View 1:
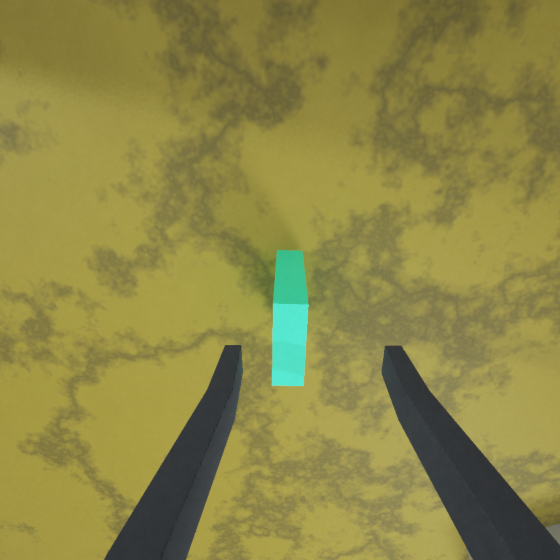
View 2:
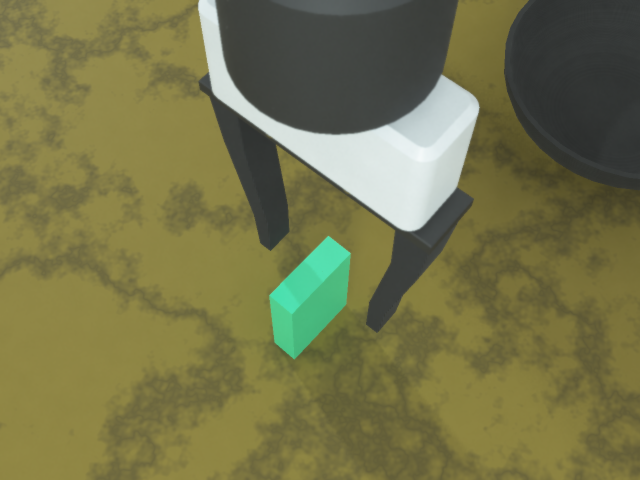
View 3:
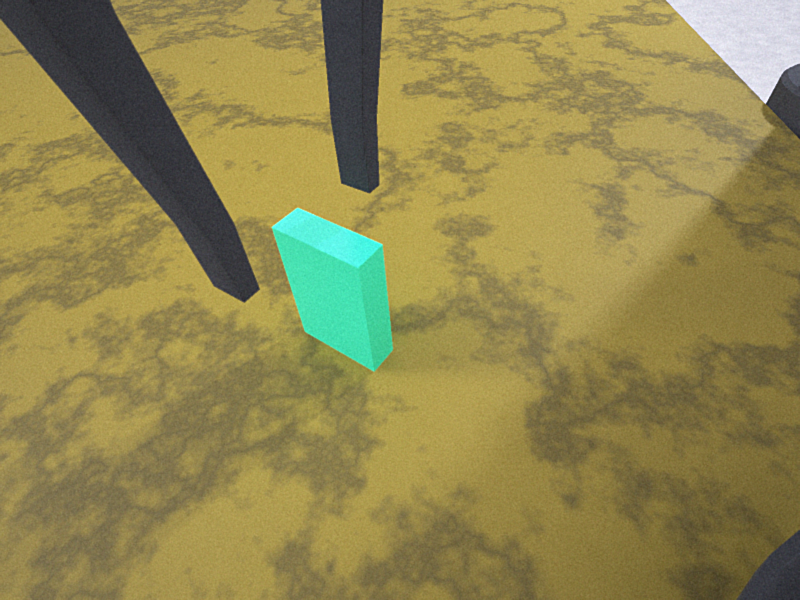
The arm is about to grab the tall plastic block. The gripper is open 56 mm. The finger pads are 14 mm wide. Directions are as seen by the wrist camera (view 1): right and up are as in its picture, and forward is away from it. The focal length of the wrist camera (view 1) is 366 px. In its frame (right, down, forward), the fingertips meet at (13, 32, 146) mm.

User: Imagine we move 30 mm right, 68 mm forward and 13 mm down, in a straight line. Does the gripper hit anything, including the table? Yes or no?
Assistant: Yes

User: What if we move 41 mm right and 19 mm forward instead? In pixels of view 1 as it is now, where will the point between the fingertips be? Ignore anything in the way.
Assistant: (398, 350)

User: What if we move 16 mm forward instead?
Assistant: (309, 351)

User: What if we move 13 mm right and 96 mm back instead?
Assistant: (472, 515)
